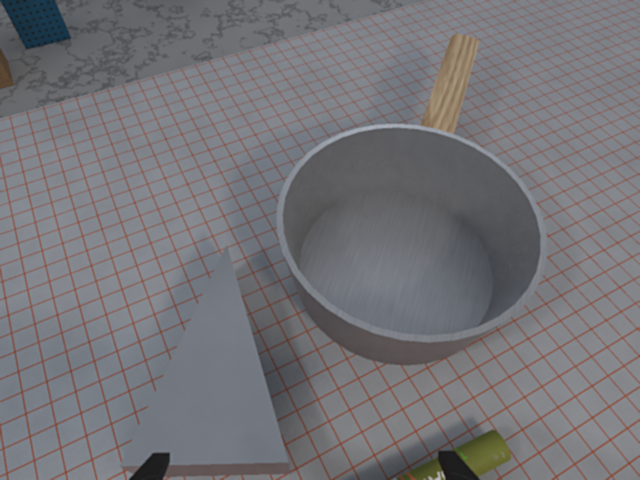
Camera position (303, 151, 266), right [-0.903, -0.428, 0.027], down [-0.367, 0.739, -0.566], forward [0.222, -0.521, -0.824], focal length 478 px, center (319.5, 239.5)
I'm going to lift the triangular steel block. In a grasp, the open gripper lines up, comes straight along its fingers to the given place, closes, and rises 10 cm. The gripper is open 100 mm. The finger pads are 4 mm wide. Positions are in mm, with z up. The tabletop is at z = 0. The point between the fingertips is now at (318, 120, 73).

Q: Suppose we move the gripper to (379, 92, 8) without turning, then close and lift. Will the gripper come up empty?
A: Yes.

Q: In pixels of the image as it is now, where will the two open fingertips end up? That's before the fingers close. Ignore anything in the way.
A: (136, 377) and (320, 376)

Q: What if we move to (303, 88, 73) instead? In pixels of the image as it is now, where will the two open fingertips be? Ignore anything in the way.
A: (249, 395) and (497, 395)

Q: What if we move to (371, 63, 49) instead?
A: (161, 304) and (361, 304)
